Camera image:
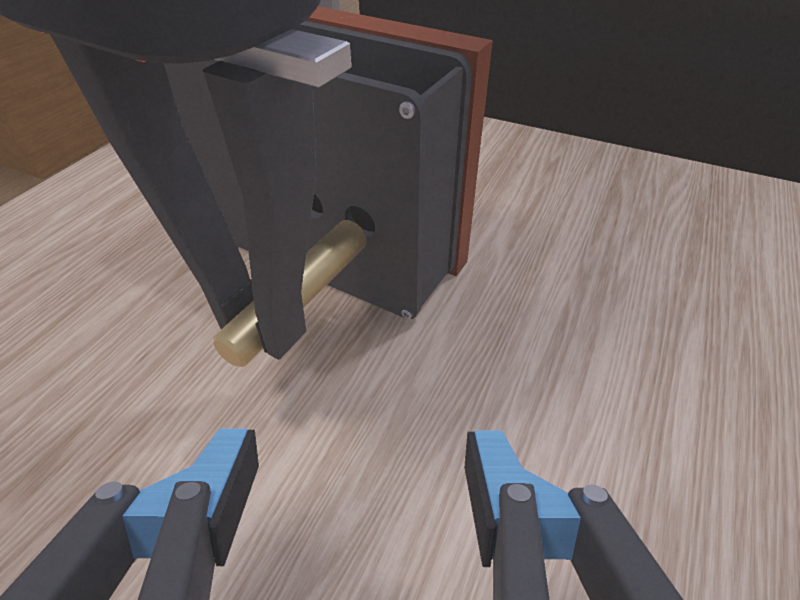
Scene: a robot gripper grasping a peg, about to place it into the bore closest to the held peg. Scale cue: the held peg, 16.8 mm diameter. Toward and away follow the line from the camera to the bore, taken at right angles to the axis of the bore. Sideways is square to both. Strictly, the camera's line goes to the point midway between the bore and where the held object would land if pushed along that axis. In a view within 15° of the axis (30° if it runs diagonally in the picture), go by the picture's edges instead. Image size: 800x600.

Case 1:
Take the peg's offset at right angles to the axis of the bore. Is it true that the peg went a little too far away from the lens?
Yes
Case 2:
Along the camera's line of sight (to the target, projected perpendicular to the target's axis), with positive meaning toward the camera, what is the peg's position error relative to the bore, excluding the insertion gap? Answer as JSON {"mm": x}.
{"mm": -3.3}
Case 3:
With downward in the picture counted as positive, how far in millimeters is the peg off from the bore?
+1.9 mm
